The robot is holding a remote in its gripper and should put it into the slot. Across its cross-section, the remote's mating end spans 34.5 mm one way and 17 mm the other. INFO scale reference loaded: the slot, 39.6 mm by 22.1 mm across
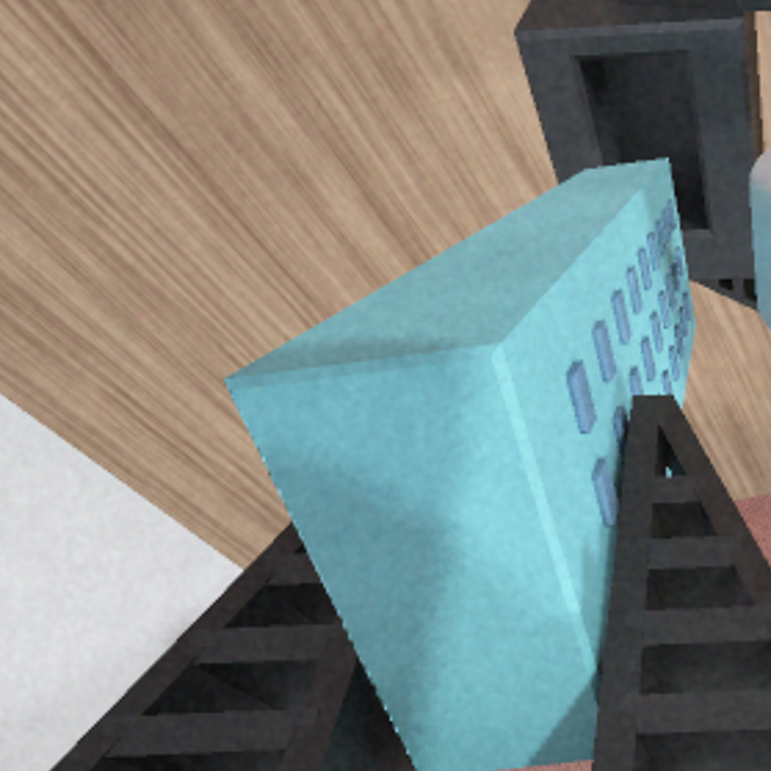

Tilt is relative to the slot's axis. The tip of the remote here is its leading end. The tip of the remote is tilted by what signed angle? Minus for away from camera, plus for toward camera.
-24°

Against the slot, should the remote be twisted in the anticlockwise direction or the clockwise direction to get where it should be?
clockwise

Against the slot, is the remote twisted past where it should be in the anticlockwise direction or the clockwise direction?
anticlockwise

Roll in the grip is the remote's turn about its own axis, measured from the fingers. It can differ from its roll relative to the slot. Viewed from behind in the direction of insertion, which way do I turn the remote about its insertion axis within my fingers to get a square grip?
Clockwise

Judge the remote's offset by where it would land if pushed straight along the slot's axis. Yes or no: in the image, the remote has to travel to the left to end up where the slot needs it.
Yes

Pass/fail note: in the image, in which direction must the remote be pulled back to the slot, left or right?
Left

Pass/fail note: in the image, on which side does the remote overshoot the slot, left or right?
Right

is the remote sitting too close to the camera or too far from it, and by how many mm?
too far from the camera, 8.1 mm

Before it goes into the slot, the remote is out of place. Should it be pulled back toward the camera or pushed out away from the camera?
Pulled back
